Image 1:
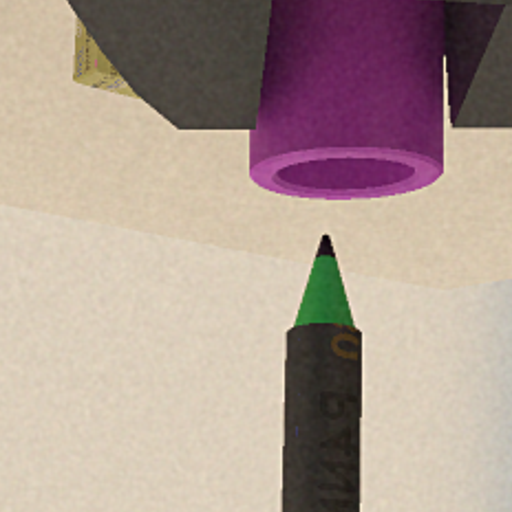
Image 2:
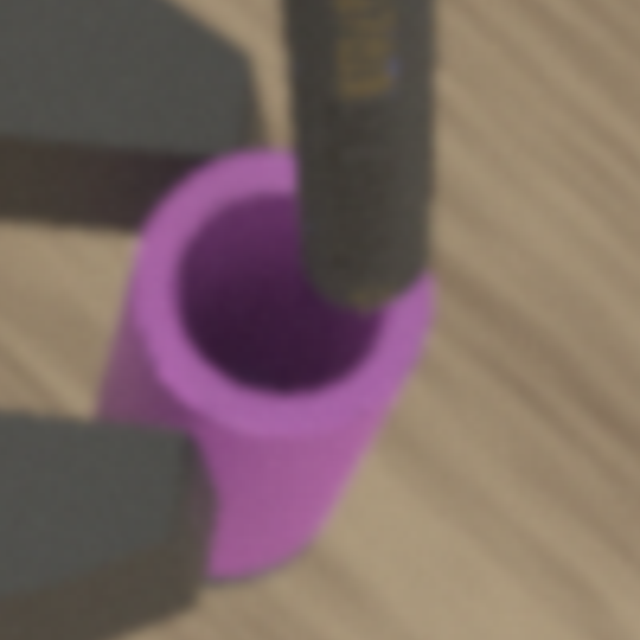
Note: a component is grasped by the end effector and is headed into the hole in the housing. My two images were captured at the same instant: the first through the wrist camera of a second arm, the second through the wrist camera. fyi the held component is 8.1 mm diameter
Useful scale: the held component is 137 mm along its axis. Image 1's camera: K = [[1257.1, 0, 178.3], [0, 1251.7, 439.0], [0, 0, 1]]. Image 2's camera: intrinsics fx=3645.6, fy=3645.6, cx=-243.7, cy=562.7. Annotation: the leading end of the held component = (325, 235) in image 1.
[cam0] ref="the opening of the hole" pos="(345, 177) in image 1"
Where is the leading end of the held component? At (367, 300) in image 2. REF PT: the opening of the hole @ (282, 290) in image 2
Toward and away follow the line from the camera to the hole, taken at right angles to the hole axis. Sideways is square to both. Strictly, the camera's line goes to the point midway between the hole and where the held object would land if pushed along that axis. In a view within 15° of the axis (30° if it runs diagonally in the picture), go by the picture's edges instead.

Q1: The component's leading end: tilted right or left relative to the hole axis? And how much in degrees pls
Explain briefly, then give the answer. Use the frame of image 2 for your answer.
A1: Leading end at (367, 300)
50 mm back along its center line: (359, 11)
If it were straight, that would be at (510, 8)
The difference has a component of 137.1 px left
At about 19.41 px/mm, that's 137.1 / 19.41 = 7.1 mm
Its rear end leans asin(7.1 / 50) = 8° that way, so its leading end points right
Final answer: 8 degrees right
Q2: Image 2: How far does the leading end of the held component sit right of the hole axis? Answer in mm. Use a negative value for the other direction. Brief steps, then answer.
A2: Leading end at (367, 300), hole at (282, 290)
Gap along the axis ≈ 5.0 mm
Pushed straight in, it lands at (356, 323)
Its miss has a component of 81.4 px right
Scale that way ≈ 15.13 px/mm
Offset = 81.4 / 15.13 = 5.4 mm
Final answer: 5.4
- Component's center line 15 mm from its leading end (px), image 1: (323, 369)
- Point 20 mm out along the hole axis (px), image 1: (343, 368)
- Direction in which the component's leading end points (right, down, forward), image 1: [0.04, -0.98, 0.20]
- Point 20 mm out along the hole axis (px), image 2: (323, 190)
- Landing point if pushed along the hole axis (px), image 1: (326, 189)
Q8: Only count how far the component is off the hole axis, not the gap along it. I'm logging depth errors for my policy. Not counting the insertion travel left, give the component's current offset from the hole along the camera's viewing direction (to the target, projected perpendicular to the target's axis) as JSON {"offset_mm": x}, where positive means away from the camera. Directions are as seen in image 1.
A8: {"offset_mm": 5.0}
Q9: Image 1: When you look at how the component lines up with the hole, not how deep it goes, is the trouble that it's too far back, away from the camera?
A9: Yes
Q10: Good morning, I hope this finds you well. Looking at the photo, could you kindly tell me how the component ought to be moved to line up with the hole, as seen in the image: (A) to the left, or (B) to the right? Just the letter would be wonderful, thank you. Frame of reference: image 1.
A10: B
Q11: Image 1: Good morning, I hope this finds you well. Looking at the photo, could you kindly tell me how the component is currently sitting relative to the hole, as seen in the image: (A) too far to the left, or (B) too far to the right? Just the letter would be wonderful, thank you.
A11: A
